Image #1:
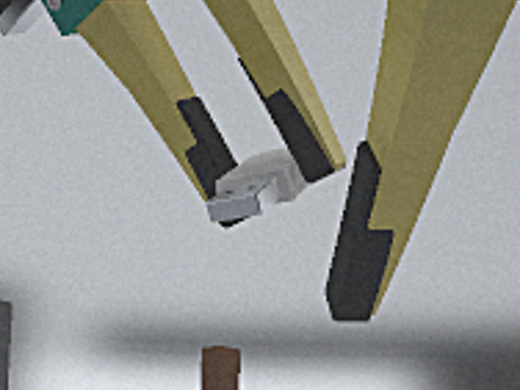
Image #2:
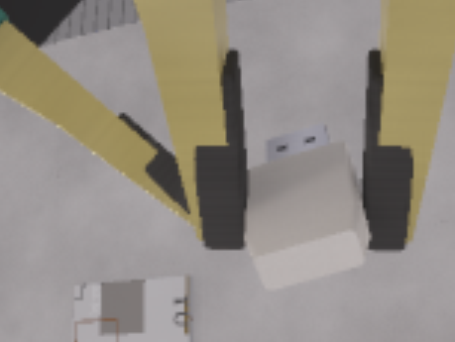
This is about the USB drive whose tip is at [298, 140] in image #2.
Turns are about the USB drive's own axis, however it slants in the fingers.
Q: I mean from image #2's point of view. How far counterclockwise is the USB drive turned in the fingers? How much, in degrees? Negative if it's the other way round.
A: 17

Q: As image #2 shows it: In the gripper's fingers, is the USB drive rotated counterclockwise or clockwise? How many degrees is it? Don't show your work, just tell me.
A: Counterclockwise, 17°
